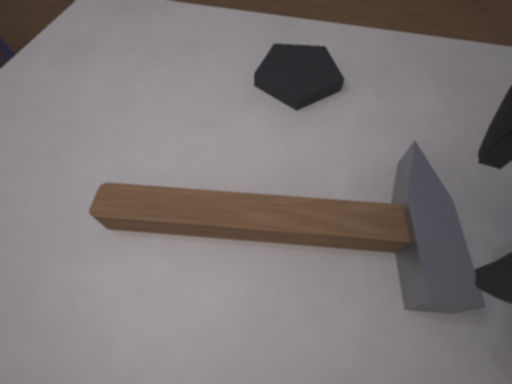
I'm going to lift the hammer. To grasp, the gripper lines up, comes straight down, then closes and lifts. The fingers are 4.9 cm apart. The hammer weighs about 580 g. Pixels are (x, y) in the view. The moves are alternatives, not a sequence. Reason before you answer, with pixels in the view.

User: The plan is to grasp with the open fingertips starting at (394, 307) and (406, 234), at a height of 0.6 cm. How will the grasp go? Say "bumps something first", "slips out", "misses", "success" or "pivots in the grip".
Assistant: Way in: a finger hits the hammer at (430, 221).
Answer: bumps something first

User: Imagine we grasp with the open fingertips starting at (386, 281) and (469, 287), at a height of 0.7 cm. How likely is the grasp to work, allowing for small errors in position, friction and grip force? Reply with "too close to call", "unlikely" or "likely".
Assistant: Way in: clear.
The fingers overlap it by 2.1 cm from their tips.
Width at the pads: 2.7 cm
Once gripped, the pads press on it head-on.
Weight: about 580 g
Center of mass: (404, 232), 3.2 cm horizontally from the middle of where it's gripped
The pads can hold that.
Answer: likely
